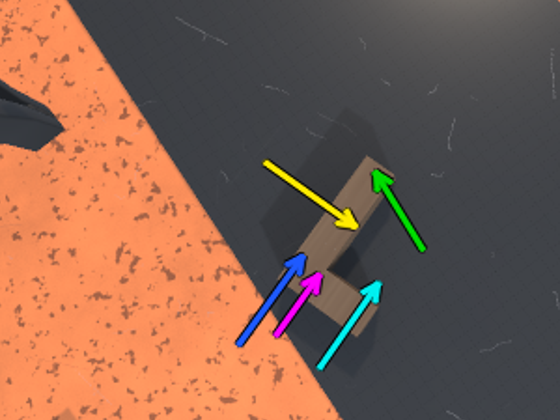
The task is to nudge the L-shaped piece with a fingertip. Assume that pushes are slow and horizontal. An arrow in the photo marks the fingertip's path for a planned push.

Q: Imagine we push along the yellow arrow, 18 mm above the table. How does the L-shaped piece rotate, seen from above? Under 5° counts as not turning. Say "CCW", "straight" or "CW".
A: CW
